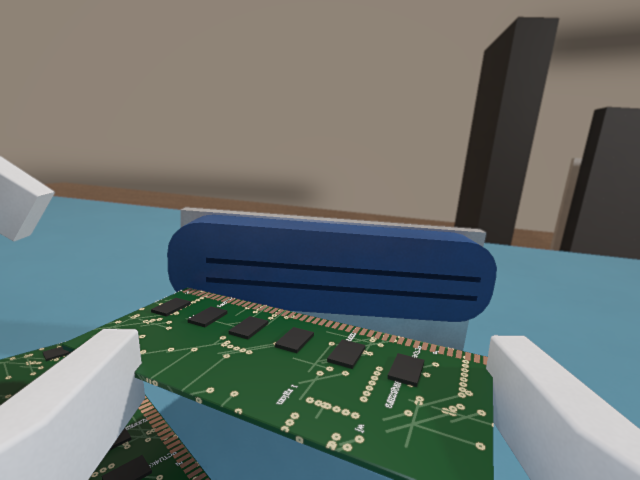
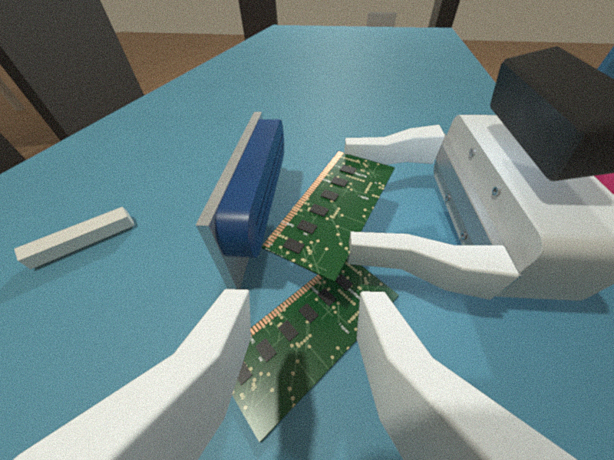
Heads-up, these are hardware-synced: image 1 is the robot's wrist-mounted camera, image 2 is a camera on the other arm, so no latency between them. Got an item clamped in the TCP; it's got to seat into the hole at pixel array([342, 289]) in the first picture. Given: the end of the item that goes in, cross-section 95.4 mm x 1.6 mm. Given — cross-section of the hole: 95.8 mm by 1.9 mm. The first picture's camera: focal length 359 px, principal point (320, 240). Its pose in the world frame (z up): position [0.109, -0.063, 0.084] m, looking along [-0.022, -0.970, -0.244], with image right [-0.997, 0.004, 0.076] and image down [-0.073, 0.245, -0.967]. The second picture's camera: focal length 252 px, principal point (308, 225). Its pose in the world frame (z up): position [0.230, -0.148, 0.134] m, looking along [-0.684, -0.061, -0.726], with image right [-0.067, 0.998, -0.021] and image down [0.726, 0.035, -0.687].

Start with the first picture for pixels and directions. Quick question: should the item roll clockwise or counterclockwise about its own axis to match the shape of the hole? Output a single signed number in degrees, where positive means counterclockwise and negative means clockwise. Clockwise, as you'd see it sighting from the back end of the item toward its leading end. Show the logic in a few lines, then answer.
Across its leading end, its midline runs from (193, 290) to (481, 357)
Matched to the hole, that would run from (193, 283) to (479, 366)
So it's rolled about 3° counterclockwise
=> -3
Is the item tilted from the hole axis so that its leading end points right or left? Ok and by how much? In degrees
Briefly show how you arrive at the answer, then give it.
Leading end at (312, 318)
30 mm back along its center line: (251, 374)
If it were straight, that would be at (309, 383)
The difference has a component of 59.0 px left
At about 4.66 px/mm, that's 59.0 / 4.66 = 12.7 mm
Its back end leans asin(12.7 / 30) = 25° that way, so its leading end points right
=> Right, 25 degrees
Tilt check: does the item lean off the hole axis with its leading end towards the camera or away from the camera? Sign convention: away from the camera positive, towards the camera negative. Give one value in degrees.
2
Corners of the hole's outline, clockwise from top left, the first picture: (212, 277), (471, 295), (470, 300), (211, 282)
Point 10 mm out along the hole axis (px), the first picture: (344, 300)
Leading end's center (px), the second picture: (306, 191)
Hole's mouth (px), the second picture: (273, 179)
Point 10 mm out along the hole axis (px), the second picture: (288, 180)
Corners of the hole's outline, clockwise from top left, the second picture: (282, 143), (283, 145), (259, 233), (259, 230)
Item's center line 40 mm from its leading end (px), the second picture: (368, 213)
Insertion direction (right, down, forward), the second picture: [-1.00, -0.03, 0.06]
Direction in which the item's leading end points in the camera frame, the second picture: [-0.88, -0.36, 0.33]
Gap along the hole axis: 22.2 mm
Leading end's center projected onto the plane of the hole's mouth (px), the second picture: (270, 190)
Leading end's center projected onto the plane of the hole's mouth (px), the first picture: (313, 289)
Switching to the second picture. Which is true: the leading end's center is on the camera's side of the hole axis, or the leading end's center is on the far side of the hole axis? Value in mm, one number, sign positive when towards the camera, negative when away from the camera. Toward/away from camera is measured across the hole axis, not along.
7.6
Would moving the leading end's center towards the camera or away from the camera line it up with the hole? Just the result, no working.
Away
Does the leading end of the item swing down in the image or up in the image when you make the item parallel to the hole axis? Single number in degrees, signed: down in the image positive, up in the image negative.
16
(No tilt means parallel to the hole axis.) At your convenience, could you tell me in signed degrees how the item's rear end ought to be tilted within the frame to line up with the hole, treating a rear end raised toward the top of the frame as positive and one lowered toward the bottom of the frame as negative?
+16°
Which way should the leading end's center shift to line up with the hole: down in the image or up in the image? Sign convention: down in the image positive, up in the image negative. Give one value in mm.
-6.9
